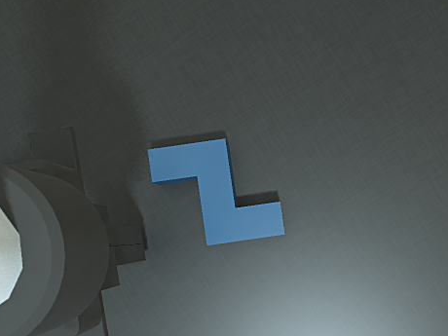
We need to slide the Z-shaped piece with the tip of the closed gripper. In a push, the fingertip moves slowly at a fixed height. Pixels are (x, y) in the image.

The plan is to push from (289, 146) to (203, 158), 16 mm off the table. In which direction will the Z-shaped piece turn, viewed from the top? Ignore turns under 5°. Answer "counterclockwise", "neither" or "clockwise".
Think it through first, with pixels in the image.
In the image, it goes mostly left.
The center of mass is at (218, 193).
The push's line passes above the center of mass.
Pushing left, above the center of mass, turns it counterclockwise.
Answer: counterclockwise
